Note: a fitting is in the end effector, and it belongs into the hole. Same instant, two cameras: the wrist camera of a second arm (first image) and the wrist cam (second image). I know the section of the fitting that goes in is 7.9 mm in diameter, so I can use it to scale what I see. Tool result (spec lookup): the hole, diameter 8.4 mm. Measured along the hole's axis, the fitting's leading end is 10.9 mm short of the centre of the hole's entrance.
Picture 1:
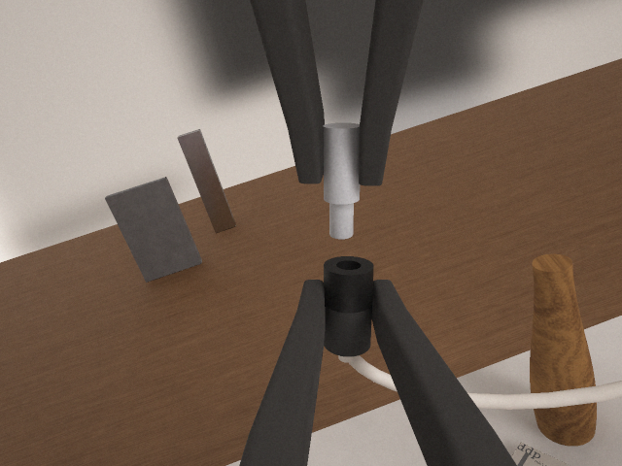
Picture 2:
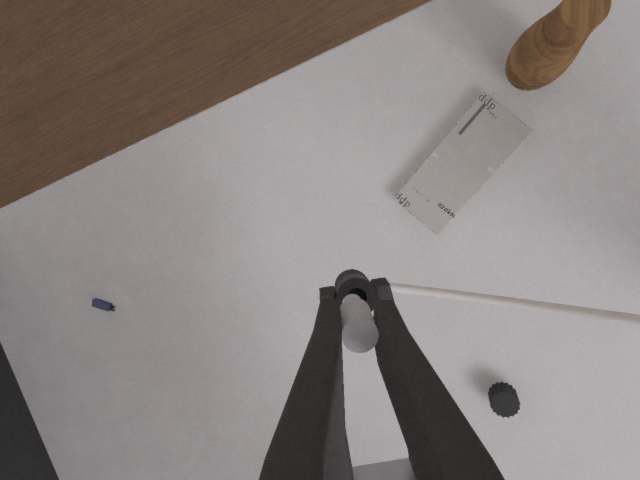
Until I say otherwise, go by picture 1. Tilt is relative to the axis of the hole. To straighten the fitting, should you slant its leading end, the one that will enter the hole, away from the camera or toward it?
toward
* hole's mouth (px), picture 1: (348, 265)
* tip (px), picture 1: (341, 234)
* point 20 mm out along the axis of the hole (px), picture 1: (349, 208)
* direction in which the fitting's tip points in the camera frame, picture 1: [0.02, 0.92, 0.39]
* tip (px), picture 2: (352, 303)
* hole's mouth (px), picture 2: (356, 297)
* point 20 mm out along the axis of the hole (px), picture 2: (360, 307)
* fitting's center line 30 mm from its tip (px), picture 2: (358, 329)
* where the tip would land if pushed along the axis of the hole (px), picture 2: (350, 298)
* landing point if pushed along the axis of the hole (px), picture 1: (340, 264)

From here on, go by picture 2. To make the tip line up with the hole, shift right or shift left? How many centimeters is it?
right, 0.3 cm

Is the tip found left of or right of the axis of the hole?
left
